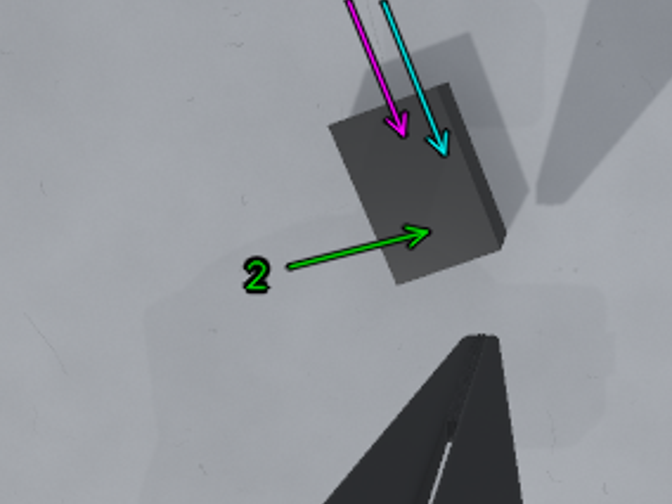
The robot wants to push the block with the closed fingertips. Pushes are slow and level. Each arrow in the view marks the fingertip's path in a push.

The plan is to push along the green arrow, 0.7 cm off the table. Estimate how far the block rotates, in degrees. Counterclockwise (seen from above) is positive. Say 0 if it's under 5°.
27
